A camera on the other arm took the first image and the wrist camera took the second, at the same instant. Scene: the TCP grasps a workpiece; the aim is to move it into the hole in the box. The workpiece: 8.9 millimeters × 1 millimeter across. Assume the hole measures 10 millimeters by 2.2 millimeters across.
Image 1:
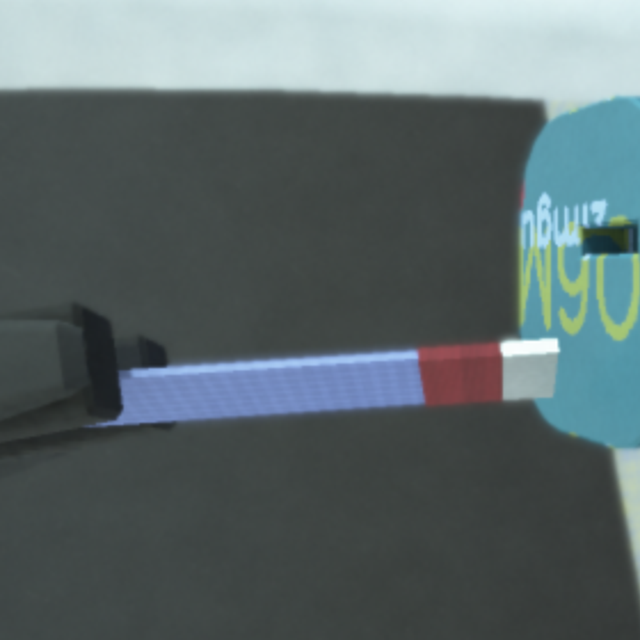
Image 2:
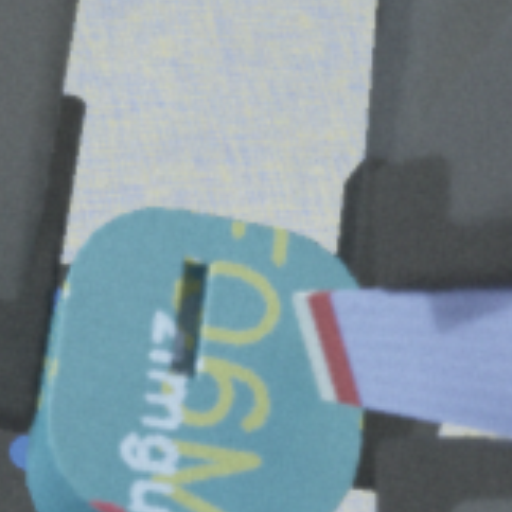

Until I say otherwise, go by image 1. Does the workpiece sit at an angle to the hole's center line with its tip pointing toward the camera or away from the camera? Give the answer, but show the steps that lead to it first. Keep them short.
If it were straight, the workpiece would be seen about 67° from end-on
It's seen about 86° from end-on
Its tail end leans 86 - 67 = 19° away from the camera, so its tip points toward the camera
=> Toward
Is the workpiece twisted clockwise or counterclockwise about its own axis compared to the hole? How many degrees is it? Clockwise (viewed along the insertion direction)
Counterclockwise, 28°
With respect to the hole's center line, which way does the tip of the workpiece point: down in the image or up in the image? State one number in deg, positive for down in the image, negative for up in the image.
-3
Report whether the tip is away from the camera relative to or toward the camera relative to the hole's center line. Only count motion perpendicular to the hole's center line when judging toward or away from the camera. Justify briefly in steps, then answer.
Image 1: tip at (555, 369), hole at (606, 240)
Image 2: tip at (312, 345), hole at (191, 317)
Let g be the gap along the axis, d the offset away from image 1's camera, and s the offset downward in image 1
s ≈ 9.6 mm
In image 1 it looks 3.7 mm out along the axis: 0.9 g + 0.44 d - 0.03 s = 3.7
In image 2 it looks 3.3 mm out along the axis: 0.37 g - 0.84 d + 0.39 s = 3.3
Solving: g = 3.4 mm, d = 2.0 mm
=> Away
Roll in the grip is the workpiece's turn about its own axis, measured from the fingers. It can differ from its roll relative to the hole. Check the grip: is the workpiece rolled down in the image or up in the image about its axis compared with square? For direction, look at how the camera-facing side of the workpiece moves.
Up
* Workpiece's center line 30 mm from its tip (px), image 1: (147, 396)
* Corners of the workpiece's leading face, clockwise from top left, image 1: (557, 338), (558, 351), (553, 397), (552, 385)
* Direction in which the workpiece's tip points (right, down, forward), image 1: [1.00, -0.06, 0.07]
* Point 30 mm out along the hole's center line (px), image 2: (282, 171)
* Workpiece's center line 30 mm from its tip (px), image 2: (449, 358)
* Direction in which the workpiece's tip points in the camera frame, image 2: [-0.22, -0.06, 0.97]
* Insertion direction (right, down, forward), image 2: [-0.21, 0.27, 0.94]
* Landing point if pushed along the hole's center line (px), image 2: (301, 358)
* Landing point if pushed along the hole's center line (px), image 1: (596, 367)
